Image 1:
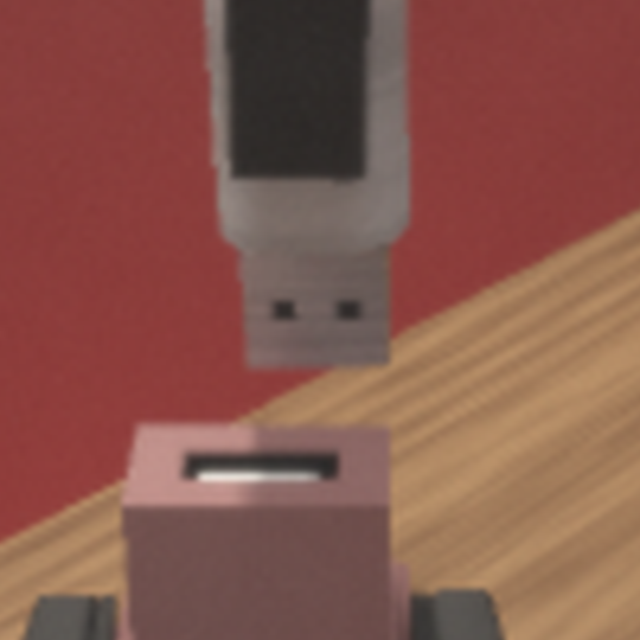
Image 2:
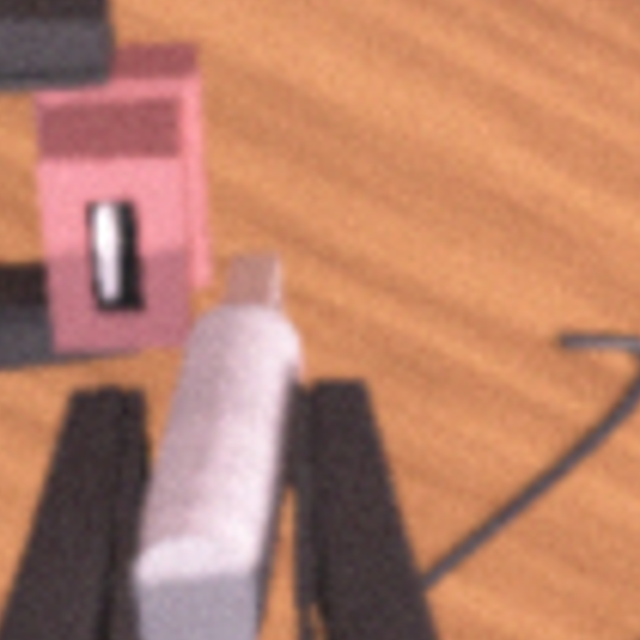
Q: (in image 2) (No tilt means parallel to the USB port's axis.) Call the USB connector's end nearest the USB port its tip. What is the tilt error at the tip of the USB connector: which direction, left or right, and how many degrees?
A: Right, 6°
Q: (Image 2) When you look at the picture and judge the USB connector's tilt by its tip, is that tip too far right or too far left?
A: The tip is too far right.
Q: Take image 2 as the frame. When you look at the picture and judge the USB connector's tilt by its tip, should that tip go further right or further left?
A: The tip should go further left.
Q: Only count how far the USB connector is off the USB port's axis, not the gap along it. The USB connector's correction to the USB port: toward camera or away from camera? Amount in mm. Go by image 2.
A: Toward camera, 3 mm.
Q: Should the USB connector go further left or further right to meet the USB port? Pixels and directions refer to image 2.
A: left
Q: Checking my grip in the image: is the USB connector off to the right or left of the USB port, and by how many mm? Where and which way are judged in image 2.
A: Right, 14 mm
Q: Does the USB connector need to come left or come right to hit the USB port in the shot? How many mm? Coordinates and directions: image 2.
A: Left, 14 mm
